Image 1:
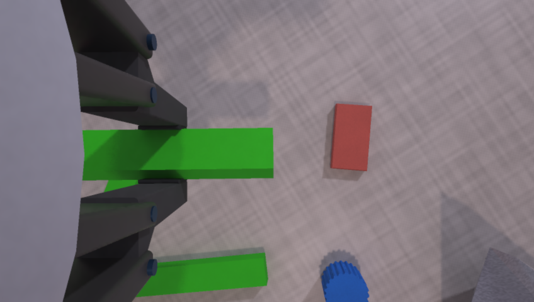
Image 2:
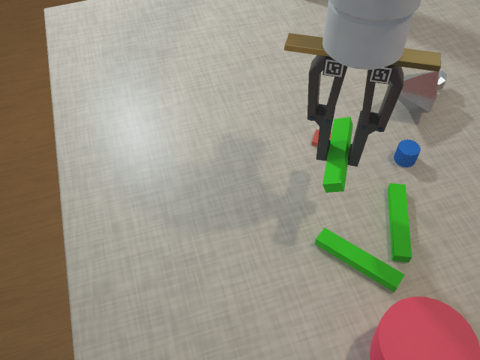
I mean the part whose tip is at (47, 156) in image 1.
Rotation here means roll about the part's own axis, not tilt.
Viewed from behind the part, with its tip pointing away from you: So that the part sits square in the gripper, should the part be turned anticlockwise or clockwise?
Anticlockwise

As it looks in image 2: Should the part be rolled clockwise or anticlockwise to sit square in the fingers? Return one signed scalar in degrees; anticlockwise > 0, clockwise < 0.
-23
